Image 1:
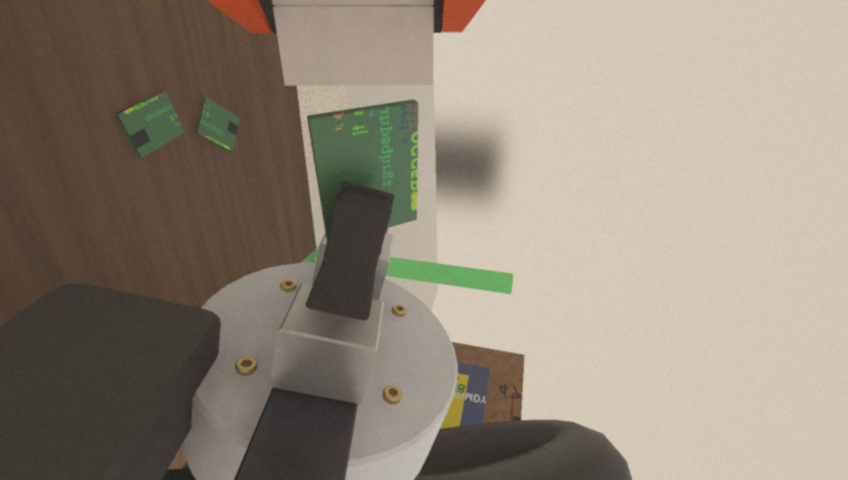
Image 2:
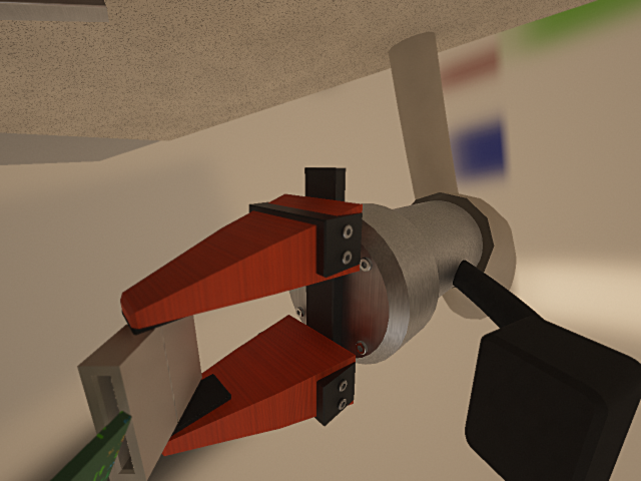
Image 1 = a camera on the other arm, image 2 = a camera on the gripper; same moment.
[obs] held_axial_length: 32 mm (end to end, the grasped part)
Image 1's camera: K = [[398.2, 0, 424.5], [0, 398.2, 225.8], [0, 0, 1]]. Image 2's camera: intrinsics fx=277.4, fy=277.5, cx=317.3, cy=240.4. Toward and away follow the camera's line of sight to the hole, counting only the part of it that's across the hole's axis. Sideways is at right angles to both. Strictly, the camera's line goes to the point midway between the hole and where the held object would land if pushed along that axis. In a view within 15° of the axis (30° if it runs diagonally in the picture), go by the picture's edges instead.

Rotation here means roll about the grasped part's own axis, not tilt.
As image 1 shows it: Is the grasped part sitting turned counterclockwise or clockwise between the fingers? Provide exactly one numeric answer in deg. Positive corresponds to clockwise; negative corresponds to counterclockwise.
-27.6

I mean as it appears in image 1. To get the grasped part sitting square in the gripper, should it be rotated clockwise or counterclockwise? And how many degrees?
Clockwise, 27.6°

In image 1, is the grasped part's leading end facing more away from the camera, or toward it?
Toward
